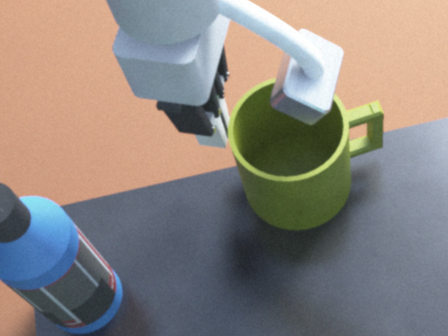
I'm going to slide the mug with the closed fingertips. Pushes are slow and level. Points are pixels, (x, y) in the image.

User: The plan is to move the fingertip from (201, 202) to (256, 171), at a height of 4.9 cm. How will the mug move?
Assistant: It slides along with almost no turn.

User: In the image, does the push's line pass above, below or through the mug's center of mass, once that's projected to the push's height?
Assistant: Through it

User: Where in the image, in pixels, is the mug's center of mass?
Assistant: (301, 158)
